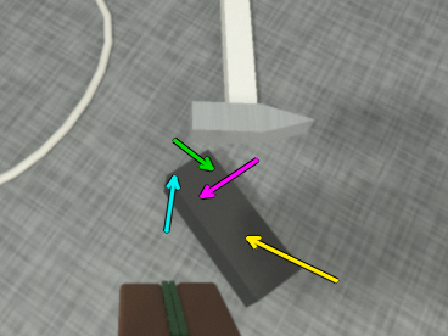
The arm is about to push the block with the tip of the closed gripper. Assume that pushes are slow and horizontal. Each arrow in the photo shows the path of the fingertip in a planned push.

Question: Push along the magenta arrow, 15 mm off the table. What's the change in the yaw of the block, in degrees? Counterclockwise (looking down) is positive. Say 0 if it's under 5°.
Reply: 40

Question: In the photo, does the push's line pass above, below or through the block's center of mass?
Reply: Above it

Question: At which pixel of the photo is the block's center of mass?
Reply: [226, 227]

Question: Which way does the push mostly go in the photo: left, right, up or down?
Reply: left

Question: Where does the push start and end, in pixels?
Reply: From [256, 160] to [202, 196]
